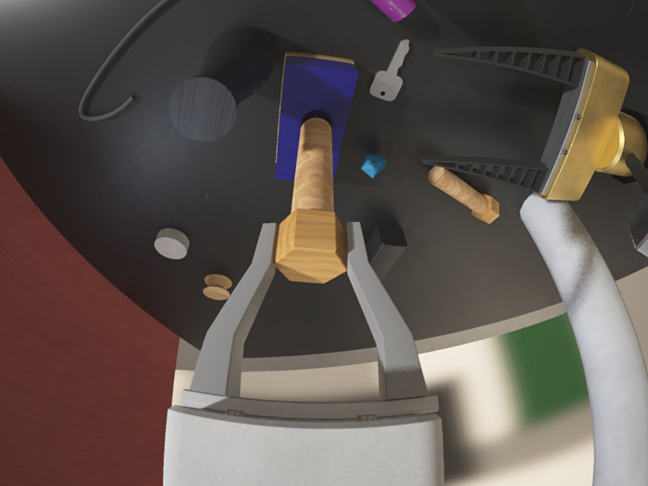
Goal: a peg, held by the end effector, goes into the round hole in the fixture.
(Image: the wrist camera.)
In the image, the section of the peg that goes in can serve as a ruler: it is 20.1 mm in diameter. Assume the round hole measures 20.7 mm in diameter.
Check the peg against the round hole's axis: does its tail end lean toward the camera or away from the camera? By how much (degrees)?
3.5° away

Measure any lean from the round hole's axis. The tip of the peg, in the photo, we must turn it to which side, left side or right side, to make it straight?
left

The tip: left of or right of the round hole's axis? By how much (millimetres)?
1 mm left

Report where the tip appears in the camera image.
x=316, y=130

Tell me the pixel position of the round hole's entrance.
x=316, y=124

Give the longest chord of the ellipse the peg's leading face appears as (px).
30

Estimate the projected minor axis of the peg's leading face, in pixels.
25

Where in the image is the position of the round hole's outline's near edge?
x=315, y=110

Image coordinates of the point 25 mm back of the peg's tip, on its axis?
x=315, y=152

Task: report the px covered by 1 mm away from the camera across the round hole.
1.3

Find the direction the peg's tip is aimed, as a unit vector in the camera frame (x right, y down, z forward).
[0.00, -0.82, 0.58]

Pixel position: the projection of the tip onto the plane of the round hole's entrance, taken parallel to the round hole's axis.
x=315, y=125

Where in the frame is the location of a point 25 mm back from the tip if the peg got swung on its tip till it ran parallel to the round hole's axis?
x=318, y=150

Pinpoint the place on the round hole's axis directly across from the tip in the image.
x=317, y=129

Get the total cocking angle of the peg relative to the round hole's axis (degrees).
5.7
